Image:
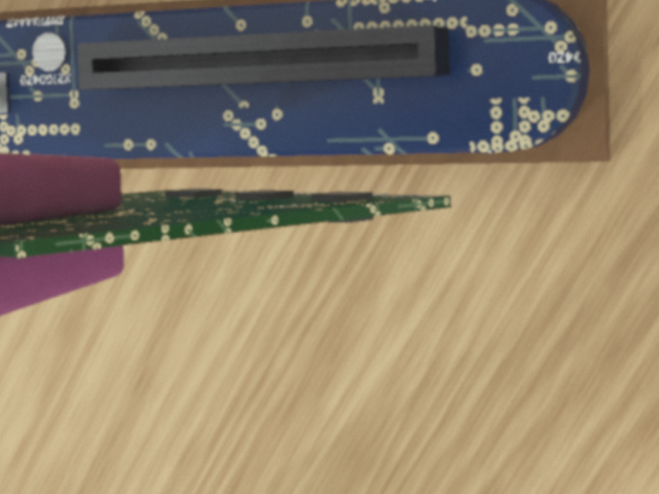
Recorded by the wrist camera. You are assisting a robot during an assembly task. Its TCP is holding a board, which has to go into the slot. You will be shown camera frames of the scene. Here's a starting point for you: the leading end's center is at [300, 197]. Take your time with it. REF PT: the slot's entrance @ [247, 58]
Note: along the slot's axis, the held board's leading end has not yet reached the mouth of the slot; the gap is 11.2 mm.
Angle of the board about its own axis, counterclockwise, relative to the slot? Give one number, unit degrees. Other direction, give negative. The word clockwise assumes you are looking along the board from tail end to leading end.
0
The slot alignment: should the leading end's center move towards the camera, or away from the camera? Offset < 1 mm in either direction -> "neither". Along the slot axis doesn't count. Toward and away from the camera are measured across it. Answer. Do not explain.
away
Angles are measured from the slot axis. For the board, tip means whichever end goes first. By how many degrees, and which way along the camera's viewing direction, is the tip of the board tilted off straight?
20° toward the camera
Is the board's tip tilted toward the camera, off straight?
Yes.
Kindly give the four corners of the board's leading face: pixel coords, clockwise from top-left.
[176, 189], [447, 195], [447, 207], [177, 199]
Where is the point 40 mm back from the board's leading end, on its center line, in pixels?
[73, 219]
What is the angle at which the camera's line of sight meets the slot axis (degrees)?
26°
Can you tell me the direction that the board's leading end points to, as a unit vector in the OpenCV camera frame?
[0.66, -0.06, 0.75]
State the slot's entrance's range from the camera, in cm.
21.7 cm
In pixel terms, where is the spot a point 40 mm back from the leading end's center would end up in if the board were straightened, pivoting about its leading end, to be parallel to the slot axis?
[160, 222]
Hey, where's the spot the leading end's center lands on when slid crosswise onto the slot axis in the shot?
[213, 57]
